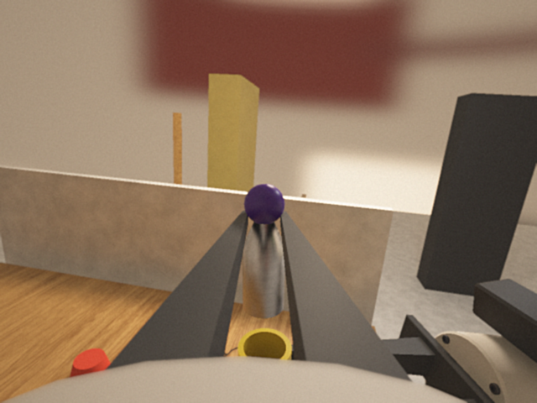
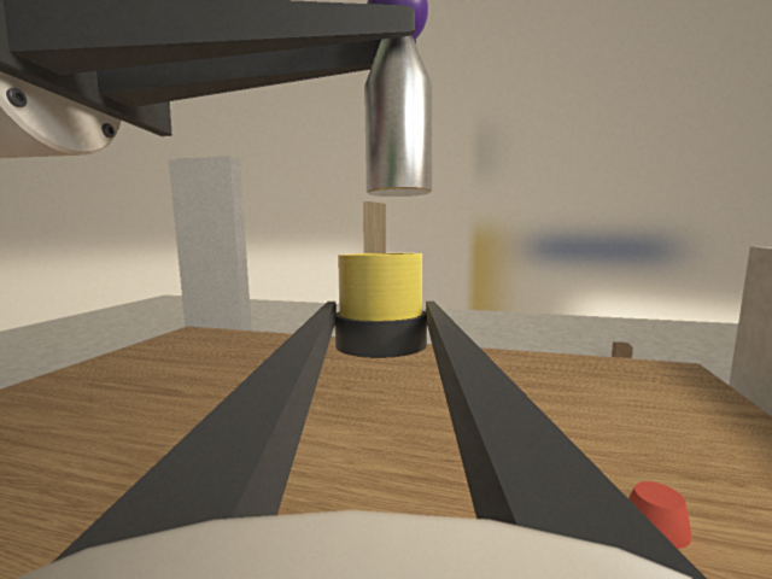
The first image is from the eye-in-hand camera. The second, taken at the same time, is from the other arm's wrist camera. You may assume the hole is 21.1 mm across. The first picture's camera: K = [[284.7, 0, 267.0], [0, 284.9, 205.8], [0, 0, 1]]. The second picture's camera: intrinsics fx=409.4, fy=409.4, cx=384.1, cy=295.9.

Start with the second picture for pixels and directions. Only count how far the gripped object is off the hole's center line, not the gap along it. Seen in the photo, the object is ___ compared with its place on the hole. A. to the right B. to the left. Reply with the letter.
A

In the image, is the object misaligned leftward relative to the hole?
No

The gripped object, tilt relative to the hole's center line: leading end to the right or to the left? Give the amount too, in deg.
0°

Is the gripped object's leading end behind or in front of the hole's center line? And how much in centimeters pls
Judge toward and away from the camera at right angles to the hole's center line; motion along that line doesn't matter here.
Behind, 0.1 cm
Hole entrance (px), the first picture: [264, 346]
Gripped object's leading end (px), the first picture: [263, 306]
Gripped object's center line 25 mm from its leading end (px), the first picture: [263, 259]
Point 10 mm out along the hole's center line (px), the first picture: [265, 329]
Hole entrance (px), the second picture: [379, 253]
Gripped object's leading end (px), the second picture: [399, 193]
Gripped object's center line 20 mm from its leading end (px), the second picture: [398, 125]
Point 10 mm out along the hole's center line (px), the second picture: [379, 221]
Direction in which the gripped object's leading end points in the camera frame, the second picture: [0.02, 0.99, 0.12]
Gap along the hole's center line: 1.8 cm
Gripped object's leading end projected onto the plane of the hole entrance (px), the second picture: [399, 253]
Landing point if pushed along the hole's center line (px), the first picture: [262, 337]

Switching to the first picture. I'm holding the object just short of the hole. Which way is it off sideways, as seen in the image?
Left.

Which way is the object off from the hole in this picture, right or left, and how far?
Left, 1 mm
